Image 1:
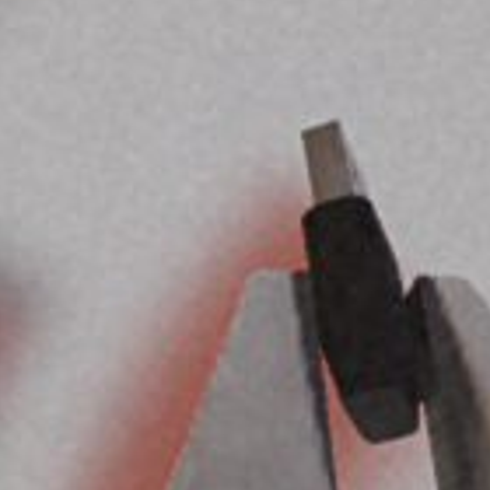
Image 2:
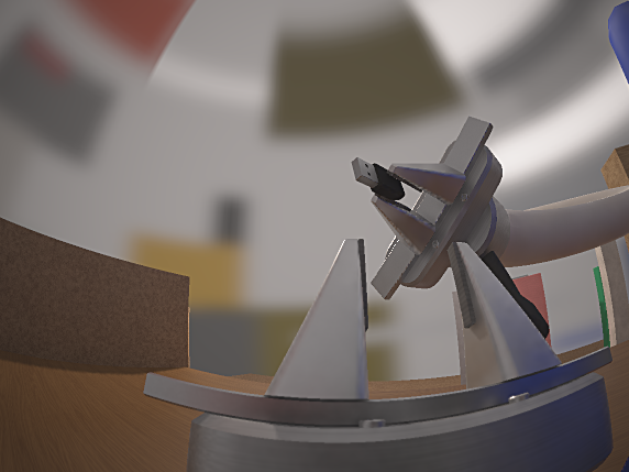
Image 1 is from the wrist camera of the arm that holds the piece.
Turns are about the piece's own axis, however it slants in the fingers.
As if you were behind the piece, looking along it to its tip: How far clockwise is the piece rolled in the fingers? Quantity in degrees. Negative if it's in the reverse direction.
-31
